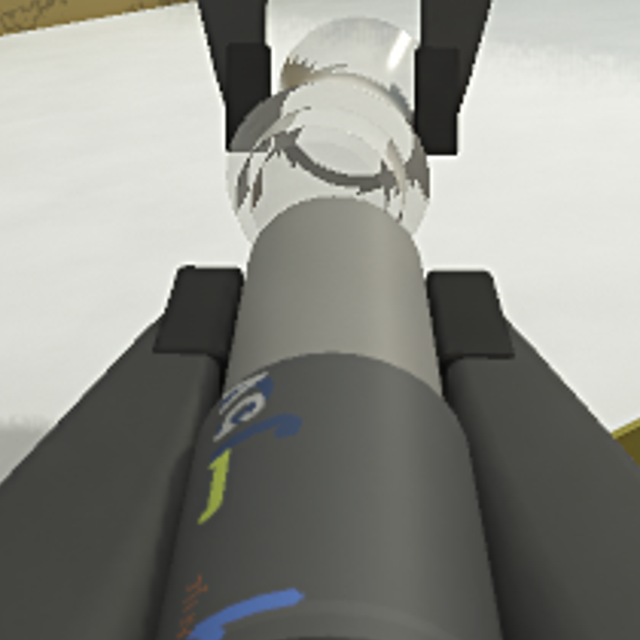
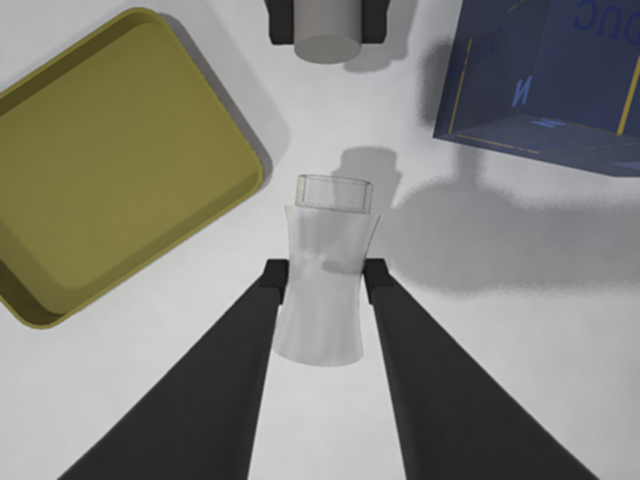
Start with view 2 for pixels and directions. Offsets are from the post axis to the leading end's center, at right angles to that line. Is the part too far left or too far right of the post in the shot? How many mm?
Right, 3.2 mm
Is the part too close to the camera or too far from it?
Too far
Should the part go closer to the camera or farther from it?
Closer
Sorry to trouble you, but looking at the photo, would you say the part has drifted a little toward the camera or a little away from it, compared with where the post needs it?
away
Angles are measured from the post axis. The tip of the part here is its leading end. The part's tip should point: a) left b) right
a
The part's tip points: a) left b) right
b
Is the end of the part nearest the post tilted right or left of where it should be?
right
